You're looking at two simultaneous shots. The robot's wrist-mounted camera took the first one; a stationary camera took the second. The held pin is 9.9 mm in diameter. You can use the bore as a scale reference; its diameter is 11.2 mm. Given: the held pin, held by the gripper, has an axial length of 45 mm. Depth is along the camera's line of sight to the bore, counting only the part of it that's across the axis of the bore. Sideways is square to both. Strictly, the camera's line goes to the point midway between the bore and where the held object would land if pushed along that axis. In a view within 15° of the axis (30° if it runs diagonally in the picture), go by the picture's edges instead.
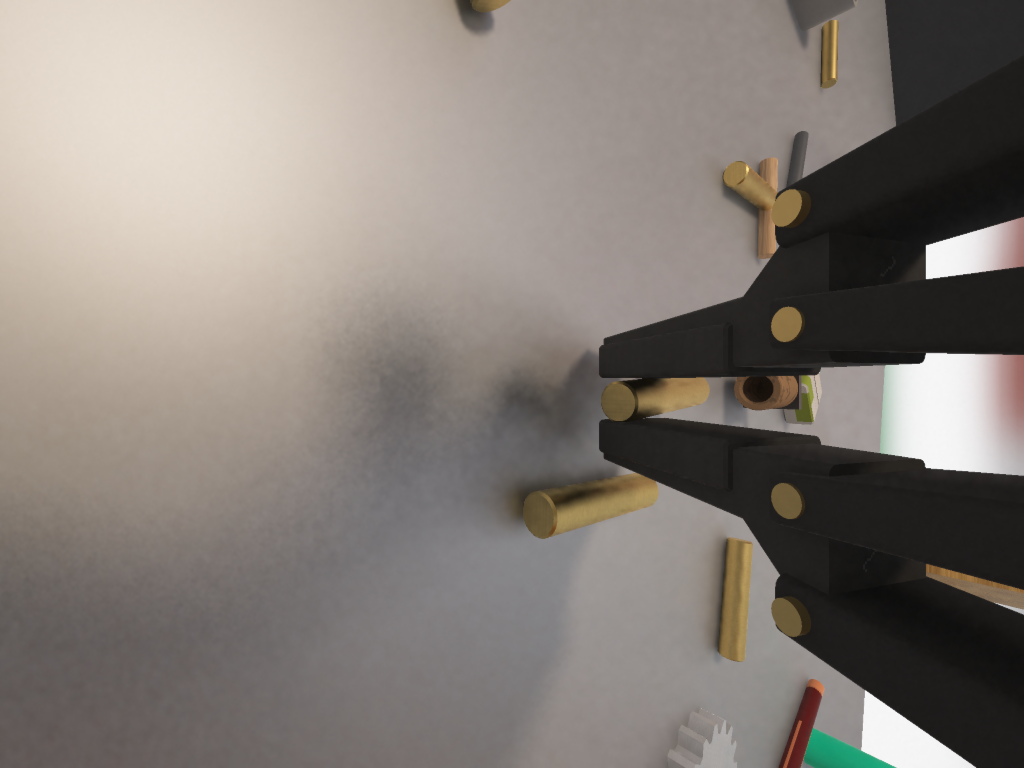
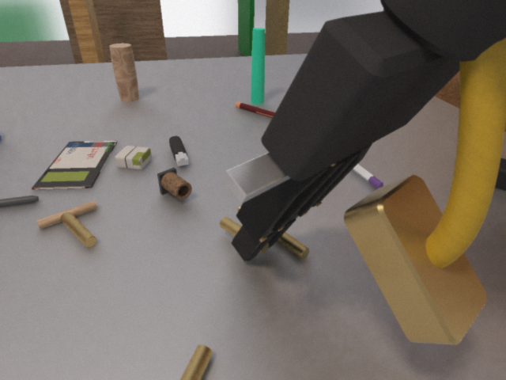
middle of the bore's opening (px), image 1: (756, 388)
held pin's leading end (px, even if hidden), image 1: (693, 389)
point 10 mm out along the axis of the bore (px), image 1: (748, 388)
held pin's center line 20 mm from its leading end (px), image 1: (665, 394)
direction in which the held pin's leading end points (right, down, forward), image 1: [0.69, -0.06, 0.72]
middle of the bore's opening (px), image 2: (184, 191)
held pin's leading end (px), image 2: (223, 221)
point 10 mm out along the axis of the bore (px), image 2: (190, 196)
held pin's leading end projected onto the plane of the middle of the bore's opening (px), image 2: (184, 193)
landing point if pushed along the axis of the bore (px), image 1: (752, 388)

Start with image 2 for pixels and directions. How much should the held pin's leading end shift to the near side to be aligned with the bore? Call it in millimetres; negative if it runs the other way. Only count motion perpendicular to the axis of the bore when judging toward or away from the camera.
1.3

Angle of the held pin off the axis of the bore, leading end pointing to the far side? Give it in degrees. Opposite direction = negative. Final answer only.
-1

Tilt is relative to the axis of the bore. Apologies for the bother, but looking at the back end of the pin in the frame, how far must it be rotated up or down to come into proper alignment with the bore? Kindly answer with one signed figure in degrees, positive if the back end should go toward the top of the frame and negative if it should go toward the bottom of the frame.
-3°
